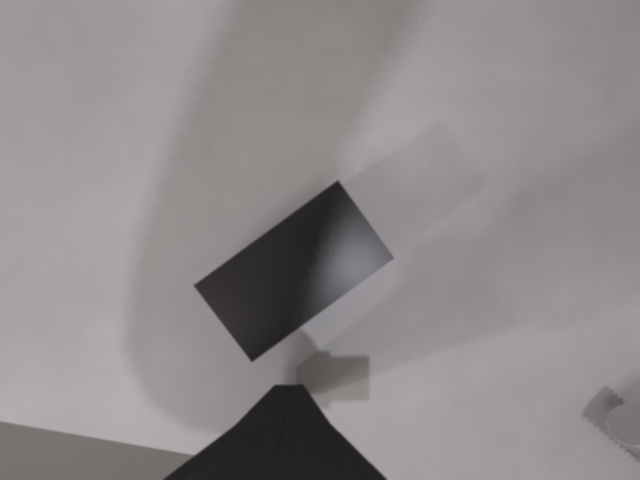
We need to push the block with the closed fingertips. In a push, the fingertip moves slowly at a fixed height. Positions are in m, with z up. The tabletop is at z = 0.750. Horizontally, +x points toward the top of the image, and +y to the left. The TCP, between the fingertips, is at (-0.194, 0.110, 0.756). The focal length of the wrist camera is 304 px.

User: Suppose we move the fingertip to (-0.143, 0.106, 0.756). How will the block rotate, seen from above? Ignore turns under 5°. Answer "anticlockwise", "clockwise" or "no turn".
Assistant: clockwise
